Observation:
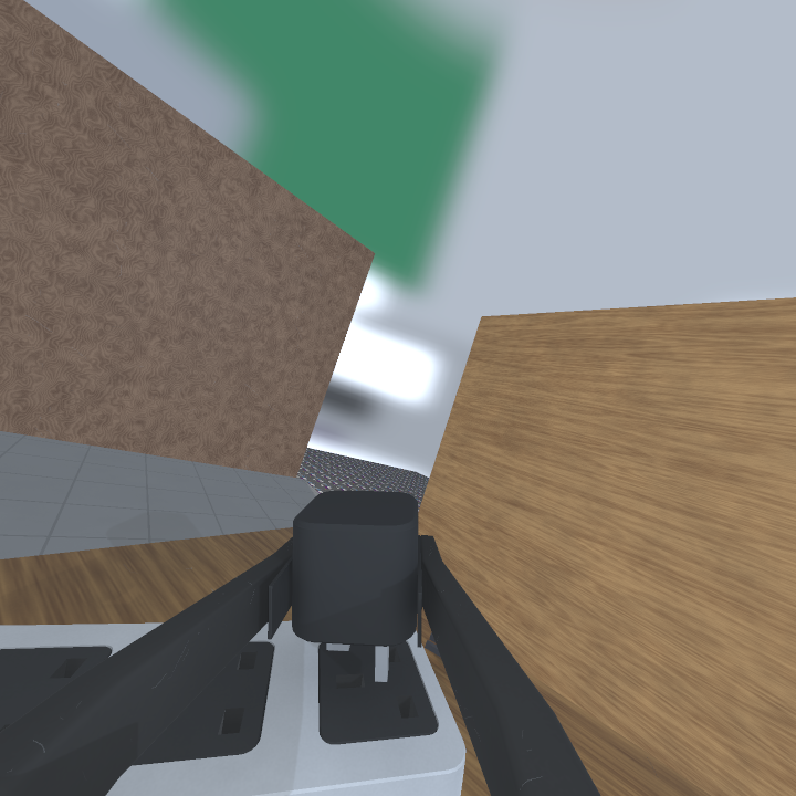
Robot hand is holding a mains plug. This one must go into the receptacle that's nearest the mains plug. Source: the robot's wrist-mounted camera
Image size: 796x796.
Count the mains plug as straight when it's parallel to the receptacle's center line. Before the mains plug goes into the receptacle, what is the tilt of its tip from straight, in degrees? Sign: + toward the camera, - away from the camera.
-2°

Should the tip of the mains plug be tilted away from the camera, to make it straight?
No

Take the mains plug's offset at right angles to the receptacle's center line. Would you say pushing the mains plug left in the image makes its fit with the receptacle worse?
Yes

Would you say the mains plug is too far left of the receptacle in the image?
Yes

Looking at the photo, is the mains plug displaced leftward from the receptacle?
Yes

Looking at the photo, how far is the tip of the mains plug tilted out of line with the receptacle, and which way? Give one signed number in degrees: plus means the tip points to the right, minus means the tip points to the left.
7°

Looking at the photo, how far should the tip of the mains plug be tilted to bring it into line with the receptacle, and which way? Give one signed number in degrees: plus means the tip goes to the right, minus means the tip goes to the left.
-7°

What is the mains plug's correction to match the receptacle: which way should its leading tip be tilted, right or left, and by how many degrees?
Left, 7 degrees

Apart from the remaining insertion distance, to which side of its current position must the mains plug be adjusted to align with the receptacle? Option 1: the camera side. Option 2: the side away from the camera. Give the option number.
1

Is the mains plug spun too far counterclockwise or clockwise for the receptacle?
Clockwise

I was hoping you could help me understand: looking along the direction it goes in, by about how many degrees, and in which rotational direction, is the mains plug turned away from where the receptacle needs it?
17° clockwise

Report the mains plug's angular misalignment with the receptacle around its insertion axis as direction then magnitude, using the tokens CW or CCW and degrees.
CW 17
